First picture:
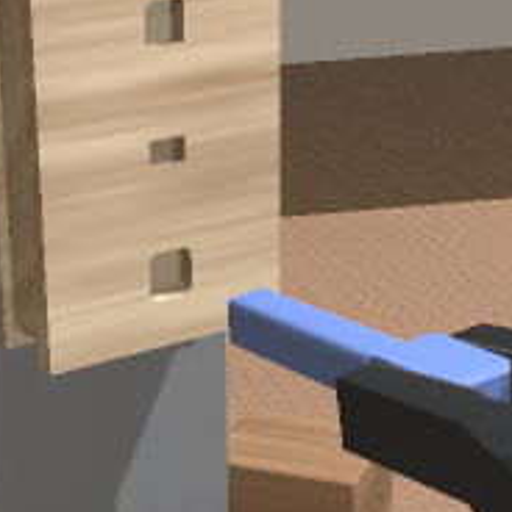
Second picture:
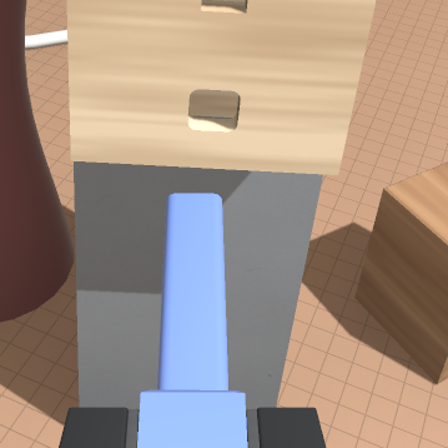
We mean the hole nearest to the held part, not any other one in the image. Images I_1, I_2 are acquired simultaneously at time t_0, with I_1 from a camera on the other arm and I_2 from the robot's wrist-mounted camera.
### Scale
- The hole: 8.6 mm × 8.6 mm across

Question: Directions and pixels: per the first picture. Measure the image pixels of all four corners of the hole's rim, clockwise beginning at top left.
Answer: (149, 255), (191, 245), (192, 293), (150, 303)
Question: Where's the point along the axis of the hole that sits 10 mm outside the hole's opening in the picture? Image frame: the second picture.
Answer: (214, 147)
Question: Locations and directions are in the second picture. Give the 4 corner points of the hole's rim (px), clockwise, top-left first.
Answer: (190, 88), (241, 91), (236, 132), (186, 129)
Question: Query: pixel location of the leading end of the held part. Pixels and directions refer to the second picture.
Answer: (194, 211)
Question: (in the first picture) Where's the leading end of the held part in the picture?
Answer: (247, 315)
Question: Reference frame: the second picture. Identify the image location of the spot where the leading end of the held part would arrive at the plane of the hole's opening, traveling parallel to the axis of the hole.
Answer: (194, 109)
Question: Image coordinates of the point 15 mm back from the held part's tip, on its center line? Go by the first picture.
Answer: (310, 342)
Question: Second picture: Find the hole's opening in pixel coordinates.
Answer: (213, 110)
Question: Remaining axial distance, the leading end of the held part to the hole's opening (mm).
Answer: 25.3 mm
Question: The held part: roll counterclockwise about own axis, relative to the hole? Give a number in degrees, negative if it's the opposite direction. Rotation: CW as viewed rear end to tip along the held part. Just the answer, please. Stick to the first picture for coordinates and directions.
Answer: 4
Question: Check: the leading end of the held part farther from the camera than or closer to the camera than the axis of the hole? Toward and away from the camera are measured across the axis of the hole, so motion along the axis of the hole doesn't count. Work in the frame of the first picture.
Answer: Closer
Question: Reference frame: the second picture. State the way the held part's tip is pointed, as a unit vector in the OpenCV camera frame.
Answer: [0.01, -0.58, 0.81]
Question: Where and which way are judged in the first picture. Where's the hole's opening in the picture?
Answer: (170, 274)
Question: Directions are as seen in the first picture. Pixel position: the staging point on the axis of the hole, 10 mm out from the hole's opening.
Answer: (205, 288)
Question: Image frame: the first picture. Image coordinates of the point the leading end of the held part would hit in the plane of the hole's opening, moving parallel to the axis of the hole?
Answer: (155, 277)
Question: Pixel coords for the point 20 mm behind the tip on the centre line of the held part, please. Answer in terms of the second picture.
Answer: (193, 321)
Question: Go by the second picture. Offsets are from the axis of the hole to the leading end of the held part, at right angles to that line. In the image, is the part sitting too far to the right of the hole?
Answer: No
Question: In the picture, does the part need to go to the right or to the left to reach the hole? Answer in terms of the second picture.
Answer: It needs to go to the right.
